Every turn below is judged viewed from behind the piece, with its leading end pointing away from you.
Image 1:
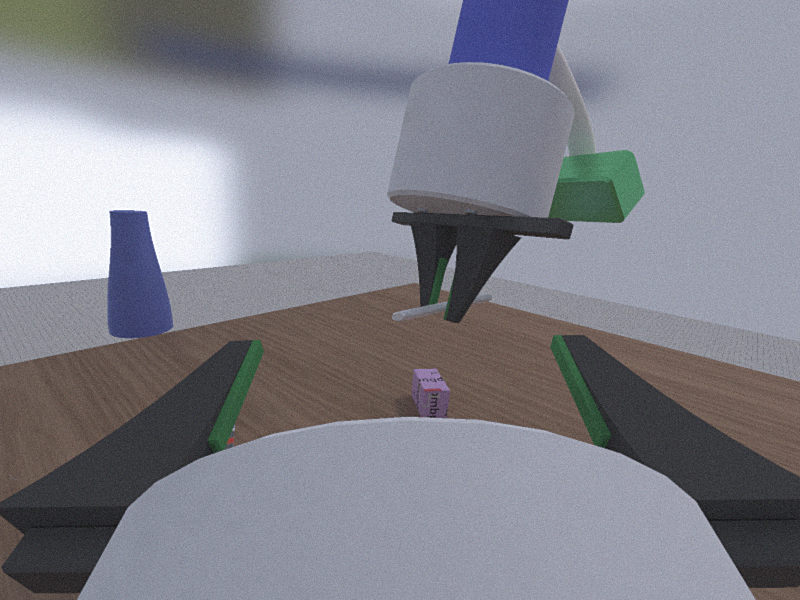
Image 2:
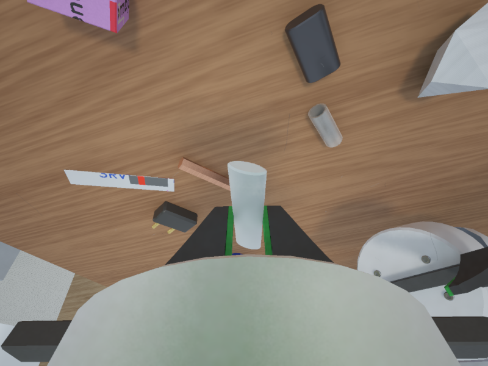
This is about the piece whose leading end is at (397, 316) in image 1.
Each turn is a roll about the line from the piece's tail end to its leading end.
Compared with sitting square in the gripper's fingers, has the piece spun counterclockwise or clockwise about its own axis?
Clockwise

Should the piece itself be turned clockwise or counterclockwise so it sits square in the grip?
Counterclockwise
